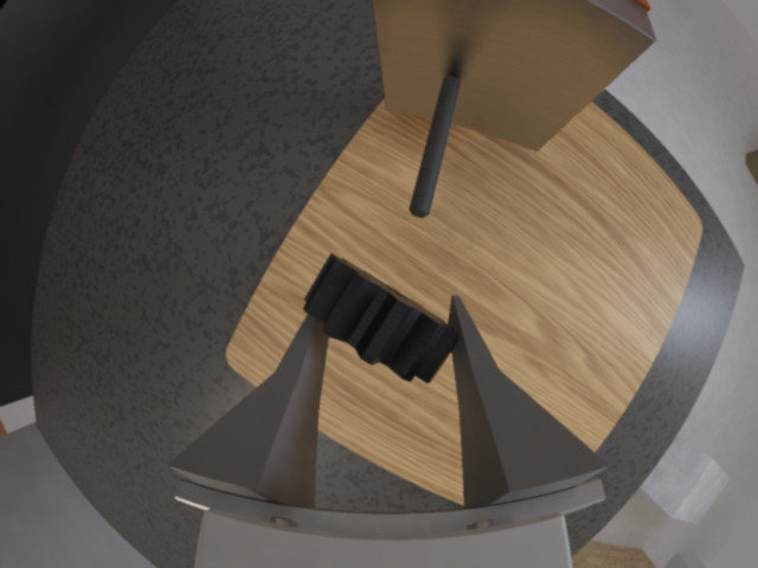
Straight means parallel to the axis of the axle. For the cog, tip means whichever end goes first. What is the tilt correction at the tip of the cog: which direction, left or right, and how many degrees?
Left, 17°
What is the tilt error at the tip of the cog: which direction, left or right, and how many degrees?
Right, 17°
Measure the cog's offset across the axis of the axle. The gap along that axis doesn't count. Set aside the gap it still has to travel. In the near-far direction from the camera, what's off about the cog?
It's too near the camera.
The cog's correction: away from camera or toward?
Away from the camera.
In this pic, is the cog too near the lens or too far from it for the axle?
Too near
